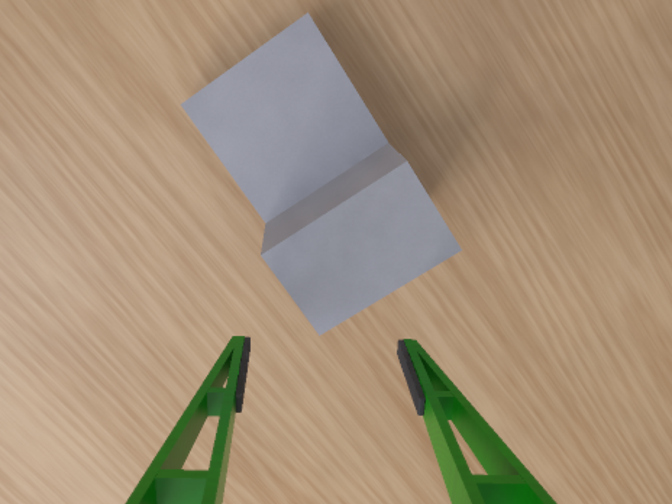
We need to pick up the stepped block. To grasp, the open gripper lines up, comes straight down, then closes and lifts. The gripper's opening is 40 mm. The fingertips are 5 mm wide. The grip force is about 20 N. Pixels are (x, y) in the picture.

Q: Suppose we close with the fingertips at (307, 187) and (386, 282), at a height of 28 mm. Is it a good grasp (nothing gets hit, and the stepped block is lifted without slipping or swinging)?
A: Yes.
